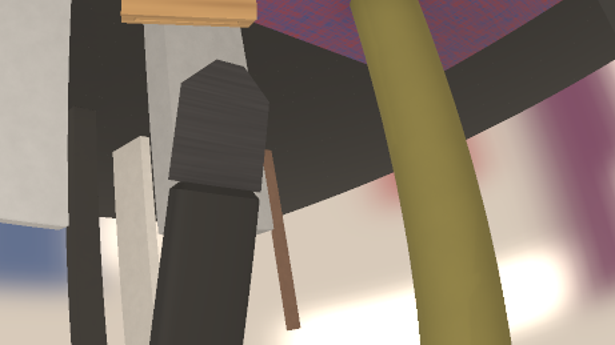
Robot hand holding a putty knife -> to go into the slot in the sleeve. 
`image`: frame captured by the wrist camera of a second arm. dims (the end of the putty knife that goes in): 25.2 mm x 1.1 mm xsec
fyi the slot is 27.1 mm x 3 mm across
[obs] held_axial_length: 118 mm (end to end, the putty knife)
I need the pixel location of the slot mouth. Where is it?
(187, 21)

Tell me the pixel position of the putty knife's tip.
(230, 63)

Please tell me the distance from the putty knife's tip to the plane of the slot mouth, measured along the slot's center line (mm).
10.8 mm

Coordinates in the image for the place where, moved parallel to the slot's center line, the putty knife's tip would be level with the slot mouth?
(229, 22)

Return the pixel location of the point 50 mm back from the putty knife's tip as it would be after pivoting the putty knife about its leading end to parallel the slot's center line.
(229, 256)

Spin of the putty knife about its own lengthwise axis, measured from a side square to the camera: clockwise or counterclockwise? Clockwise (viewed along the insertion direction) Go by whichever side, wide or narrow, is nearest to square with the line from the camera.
clockwise

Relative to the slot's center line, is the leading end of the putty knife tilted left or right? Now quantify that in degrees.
right, 6°

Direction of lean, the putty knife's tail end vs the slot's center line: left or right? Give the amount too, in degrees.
left, 6°

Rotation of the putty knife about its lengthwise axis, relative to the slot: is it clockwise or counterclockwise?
clockwise

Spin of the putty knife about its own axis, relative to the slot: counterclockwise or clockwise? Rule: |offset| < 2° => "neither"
clockwise

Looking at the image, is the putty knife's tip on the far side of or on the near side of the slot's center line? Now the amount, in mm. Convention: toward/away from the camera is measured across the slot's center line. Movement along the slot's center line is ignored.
far side, 0.9 mm

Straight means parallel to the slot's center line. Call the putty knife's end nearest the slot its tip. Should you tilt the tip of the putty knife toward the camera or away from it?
toward

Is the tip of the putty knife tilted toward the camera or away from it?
away
